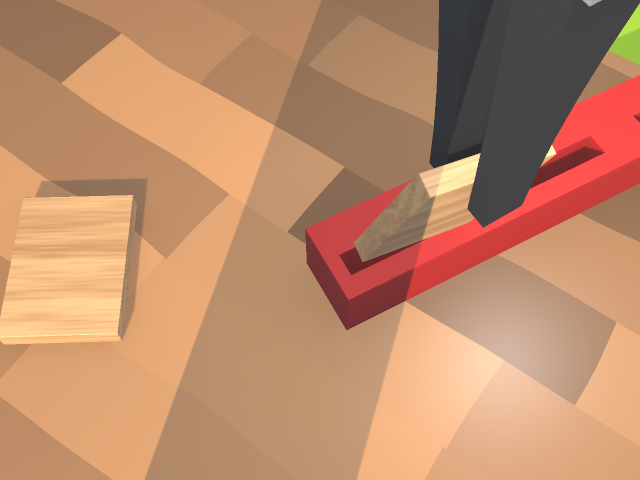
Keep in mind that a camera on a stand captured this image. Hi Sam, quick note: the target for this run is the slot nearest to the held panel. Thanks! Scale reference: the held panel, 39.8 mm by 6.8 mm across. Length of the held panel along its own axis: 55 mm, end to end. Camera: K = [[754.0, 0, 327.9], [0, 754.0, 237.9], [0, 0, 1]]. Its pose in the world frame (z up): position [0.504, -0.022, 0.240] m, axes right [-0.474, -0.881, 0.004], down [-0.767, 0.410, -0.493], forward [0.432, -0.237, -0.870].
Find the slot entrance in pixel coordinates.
(400, 238)

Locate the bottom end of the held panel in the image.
(412, 232)

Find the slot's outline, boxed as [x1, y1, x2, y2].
[338, 203, 460, 275]

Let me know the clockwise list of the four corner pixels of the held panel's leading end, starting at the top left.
(353, 242), (458, 204), (467, 223), (362, 262)

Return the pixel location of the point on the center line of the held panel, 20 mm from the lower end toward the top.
(436, 210)

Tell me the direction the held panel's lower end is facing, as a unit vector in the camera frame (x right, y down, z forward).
[-0.26, 0.31, 0.91]

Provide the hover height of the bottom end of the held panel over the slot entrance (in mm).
7.0

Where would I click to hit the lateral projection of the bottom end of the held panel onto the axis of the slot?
(402, 227)

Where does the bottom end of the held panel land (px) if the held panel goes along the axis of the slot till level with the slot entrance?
(409, 243)

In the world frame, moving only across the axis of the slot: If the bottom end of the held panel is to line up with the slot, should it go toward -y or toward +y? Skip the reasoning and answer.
+y

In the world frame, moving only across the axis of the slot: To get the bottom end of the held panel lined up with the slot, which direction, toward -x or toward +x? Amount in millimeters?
3.1 mm +x

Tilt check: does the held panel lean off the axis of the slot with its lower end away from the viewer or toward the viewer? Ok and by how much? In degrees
7.1° away

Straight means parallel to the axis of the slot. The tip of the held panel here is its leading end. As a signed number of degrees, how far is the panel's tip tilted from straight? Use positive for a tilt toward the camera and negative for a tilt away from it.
-7.1°

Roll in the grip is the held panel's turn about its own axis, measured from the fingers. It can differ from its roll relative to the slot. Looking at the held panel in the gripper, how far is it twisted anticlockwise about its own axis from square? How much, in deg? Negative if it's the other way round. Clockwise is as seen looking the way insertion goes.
-4.9

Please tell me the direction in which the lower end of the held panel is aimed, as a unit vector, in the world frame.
[0.28, 0.14, -0.95]

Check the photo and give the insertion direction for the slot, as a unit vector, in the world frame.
[0.00, 0.00, -1.00]

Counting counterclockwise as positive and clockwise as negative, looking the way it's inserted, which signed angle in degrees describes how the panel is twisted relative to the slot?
-2.7°

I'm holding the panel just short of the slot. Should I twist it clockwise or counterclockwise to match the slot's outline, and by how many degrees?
Counterclockwise, 2.7 degrees.

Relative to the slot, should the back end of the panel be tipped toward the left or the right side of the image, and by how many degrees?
Toward the left side, 16.6 degrees

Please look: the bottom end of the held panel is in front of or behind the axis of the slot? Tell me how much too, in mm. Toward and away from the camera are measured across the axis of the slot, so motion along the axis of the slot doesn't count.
1.1 mm in front

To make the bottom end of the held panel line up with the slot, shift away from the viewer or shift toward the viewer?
away
